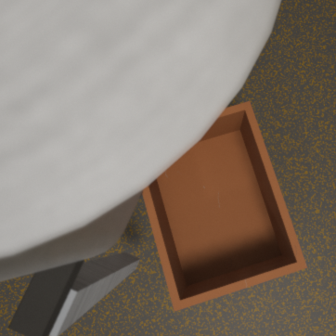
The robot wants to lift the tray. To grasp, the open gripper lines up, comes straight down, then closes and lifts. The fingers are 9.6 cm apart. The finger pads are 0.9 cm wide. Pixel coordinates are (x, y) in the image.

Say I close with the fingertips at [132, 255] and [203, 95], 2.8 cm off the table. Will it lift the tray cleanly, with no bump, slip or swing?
No
